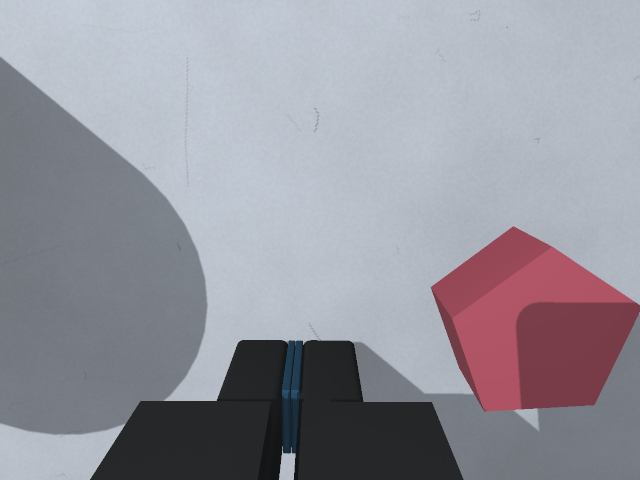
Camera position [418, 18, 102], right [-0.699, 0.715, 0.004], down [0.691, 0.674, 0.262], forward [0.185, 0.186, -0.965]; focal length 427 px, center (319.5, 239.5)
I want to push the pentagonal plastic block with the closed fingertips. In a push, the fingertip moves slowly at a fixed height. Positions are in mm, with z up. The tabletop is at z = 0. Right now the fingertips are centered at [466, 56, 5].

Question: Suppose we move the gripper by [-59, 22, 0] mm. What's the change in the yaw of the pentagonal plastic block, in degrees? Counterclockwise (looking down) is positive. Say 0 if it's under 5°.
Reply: -48
